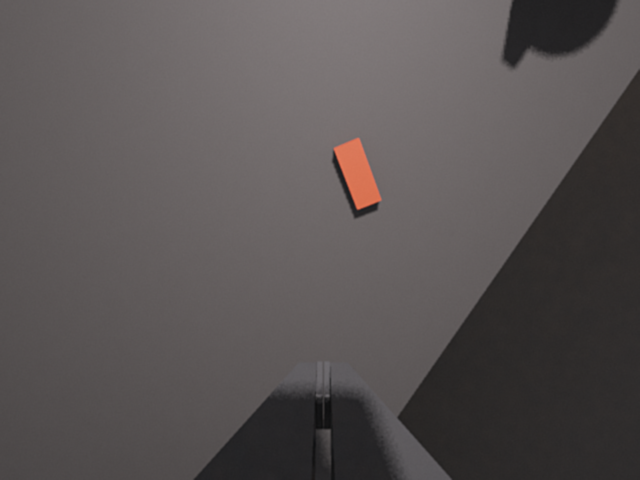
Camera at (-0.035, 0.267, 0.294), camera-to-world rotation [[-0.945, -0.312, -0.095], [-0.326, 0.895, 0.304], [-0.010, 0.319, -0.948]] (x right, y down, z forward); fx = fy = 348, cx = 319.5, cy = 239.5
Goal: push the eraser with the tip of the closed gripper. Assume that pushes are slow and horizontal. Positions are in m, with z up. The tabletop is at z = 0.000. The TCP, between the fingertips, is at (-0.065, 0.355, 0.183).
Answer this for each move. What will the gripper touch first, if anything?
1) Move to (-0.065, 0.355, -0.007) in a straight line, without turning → The table
